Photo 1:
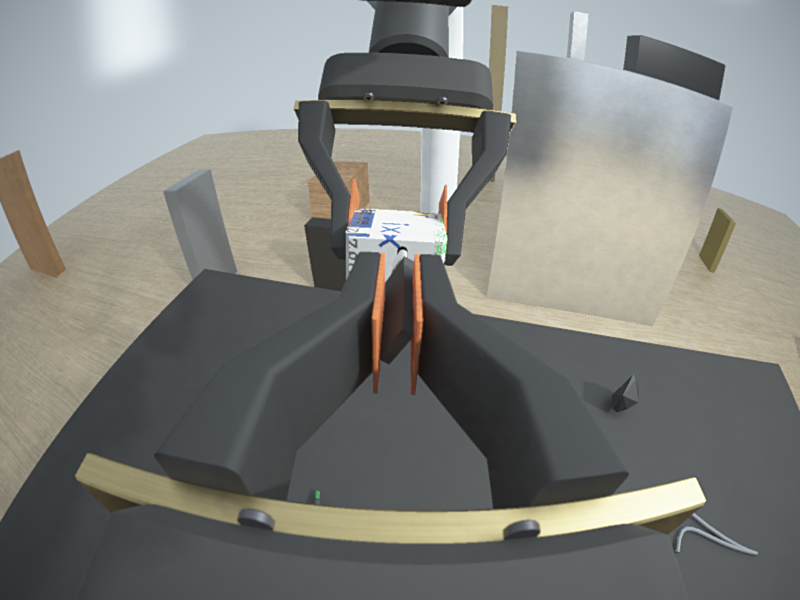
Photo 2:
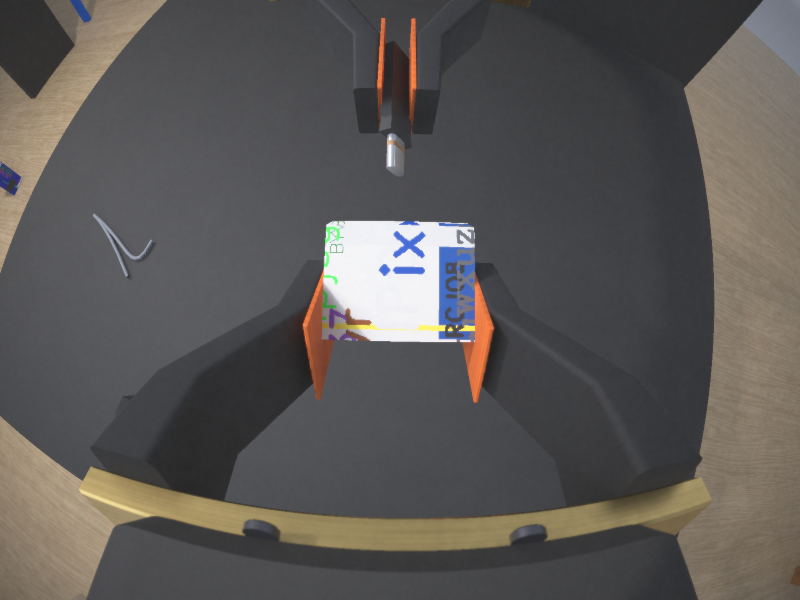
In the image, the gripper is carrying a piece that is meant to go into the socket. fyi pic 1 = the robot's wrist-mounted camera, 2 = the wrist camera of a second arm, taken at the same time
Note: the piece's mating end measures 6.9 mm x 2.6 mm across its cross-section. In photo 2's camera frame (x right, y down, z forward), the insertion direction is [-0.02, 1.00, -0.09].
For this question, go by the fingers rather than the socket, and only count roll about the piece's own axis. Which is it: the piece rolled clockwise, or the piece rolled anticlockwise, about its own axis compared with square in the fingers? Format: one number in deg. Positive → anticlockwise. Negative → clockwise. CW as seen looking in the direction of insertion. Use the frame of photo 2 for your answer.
-30

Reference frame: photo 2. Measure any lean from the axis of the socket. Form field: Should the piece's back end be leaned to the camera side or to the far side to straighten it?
The back end should be leaned 2° to the camera side.

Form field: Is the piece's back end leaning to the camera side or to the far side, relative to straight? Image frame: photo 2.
The back end leans 2° to the far side.

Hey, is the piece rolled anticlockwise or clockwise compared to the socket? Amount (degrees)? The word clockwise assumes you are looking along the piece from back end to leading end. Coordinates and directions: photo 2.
29 deg clockwise

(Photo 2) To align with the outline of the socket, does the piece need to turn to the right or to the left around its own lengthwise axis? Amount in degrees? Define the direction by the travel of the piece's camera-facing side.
29 deg right

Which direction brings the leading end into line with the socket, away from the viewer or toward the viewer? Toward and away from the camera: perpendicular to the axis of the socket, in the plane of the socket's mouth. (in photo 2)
Away

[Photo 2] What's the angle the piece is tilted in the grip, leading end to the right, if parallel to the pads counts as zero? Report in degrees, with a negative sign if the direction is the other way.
0

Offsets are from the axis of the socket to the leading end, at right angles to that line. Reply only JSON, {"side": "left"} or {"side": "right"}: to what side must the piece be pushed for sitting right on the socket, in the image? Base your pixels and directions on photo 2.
{"side": "left"}

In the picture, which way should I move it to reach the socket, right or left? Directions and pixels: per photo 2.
left

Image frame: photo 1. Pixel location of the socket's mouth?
x=402, y=256

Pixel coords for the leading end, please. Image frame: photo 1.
x=399, y=258

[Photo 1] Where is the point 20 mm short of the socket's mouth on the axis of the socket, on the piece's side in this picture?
x=401, y=282

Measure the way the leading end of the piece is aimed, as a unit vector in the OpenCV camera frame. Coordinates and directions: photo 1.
[0.02, -0.55, 0.83]

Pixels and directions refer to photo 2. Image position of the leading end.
x=395, y=171

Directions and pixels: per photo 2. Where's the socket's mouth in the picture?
x=390, y=228

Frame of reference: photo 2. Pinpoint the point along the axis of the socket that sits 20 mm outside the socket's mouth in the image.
x=392, y=161

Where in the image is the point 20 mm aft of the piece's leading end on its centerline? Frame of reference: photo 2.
x=396, y=111

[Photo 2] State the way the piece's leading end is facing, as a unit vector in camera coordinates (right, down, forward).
[-0.01, 0.99, -0.13]

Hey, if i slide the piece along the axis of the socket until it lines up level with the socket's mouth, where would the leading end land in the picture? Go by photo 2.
x=394, y=221

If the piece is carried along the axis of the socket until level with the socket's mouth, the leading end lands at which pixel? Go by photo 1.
x=400, y=241

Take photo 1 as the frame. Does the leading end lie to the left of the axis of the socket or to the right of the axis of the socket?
Left

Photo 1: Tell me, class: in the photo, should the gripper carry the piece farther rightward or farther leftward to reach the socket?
It should carry it farther rightward.
